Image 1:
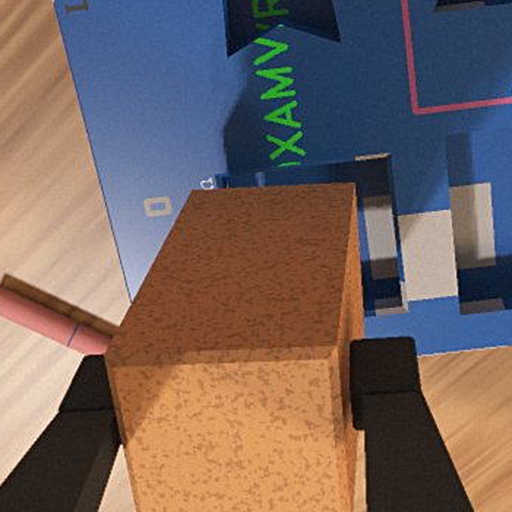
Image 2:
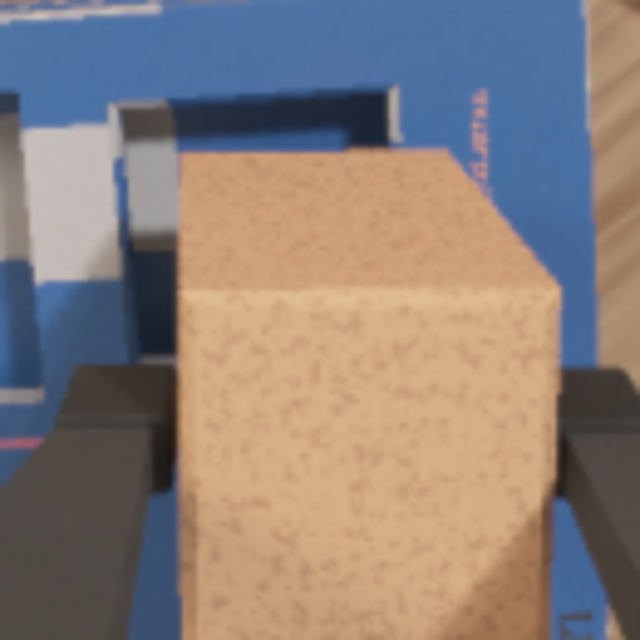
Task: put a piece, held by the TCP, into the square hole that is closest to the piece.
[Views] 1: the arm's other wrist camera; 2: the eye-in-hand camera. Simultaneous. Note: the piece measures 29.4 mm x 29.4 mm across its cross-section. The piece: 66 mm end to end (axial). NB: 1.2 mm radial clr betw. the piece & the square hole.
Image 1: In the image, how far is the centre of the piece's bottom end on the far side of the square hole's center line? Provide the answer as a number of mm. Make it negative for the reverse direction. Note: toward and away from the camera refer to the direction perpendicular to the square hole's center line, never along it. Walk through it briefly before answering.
Image 1: tip at [281, 259], square hole at [315, 245]
Image 2: tip at [312, 278], square hole at [261, 235]
Let g be the gap along the axis, d the offset away from image 1's camera, and s the offset to the right in image 1
s ≈ -6.1 mm
In image 1 it looks 3.0 mm out along the axis: 0.37 g + 0.93 d + 0.04 s = 3.0
In image 2 it looks 4.8 mm out along the axis: 0.22 g - 0.96 d - 0.17 s = 4.8
Solving: g = 11.8 mm, d = -1.2 mm
Answer: -1.2
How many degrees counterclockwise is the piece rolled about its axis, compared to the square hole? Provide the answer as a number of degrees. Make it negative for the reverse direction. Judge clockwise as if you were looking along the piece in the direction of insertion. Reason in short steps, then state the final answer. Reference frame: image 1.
Across its tip, its midline runs from [210, 262] to [353, 256]
Matched to the square hole, that would run from [211, 266] to [353, 251]
So it's rolled about 4° clockwise
Answer: -4
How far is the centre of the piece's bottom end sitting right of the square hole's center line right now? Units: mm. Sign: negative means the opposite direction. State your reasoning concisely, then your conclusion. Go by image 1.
Tip at [281, 259], square hole at [315, 245]
Gap along the axis ≈ 11.8 mm
Pushed straight in, it lands at [285, 236]
Its miss has a component of 31.0 px left
Scale that way ≈ 5.07 px/mm
Offset = 31.0 / 5.07 = 6.1 mm
Answer: -6.1
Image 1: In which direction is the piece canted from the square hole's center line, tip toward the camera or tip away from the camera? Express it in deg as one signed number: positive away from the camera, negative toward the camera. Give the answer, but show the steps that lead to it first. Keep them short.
If it were straight, the piece would be seen about 23° from end-on
It's seen about 24° from end-on
Its rear end leans 24 - 23 = 1° away from the camera, so its tip points toward the camera
Answer: -1
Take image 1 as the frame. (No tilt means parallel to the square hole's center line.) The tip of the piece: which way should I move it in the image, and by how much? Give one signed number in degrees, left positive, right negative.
2°
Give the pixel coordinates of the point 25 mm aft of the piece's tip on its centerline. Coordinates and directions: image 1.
[267, 317]
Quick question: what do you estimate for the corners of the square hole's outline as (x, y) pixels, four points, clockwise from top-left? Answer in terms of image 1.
[220, 178], [385, 158], [403, 308], [250, 326]
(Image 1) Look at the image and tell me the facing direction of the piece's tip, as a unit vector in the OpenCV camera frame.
[0.02, -0.49, 0.87]
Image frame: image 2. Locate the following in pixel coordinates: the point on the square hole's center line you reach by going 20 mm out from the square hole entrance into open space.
[260, 275]
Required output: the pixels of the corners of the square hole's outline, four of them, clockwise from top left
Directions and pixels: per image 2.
[117, 110], [389, 93], [403, 357], [137, 371]
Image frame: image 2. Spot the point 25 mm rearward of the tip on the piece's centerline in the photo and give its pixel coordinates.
[329, 337]
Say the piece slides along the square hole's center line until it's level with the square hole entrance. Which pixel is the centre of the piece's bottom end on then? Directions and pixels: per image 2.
[309, 254]
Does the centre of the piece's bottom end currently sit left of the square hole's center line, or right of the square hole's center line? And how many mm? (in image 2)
5.8 mm right
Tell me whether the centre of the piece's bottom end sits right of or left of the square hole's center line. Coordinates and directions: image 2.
Right
